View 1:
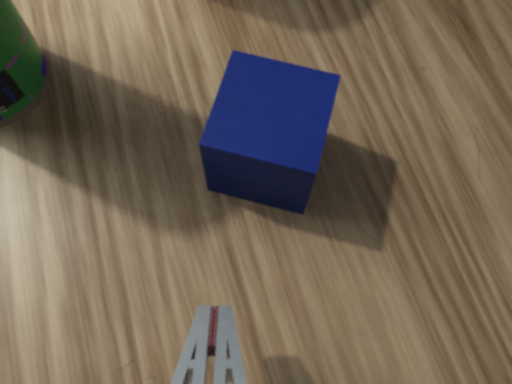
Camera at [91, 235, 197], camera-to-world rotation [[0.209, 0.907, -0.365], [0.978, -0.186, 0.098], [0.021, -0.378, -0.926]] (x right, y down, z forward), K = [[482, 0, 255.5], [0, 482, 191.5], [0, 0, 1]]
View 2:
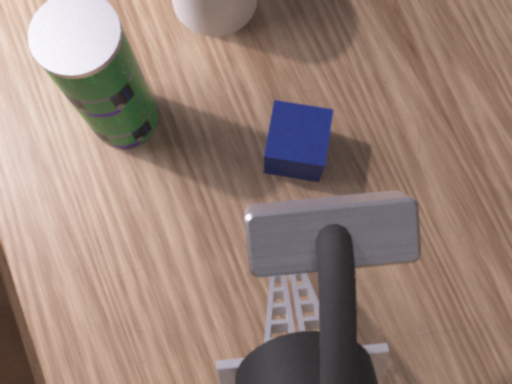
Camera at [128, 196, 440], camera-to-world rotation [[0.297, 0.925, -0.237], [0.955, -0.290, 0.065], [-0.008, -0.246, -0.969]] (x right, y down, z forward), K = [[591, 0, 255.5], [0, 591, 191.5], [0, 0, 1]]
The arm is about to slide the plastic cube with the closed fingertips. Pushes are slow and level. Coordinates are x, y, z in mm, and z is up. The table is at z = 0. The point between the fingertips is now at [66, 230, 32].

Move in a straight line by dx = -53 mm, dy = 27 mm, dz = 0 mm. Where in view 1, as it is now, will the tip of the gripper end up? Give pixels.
[259, 156]

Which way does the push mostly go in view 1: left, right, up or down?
up

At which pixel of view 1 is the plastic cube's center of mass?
[269, 136]

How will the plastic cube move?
It slides along with almost no turn.
